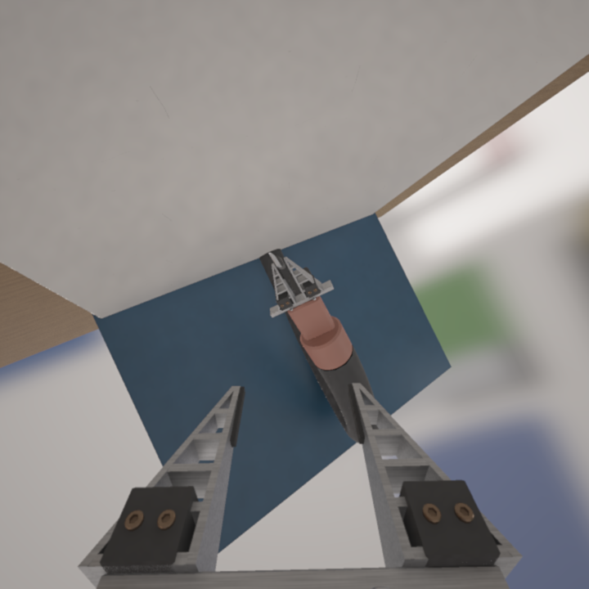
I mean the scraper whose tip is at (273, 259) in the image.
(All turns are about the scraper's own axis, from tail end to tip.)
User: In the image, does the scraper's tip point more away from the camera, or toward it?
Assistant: toward
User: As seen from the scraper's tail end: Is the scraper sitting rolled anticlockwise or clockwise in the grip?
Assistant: clockwise
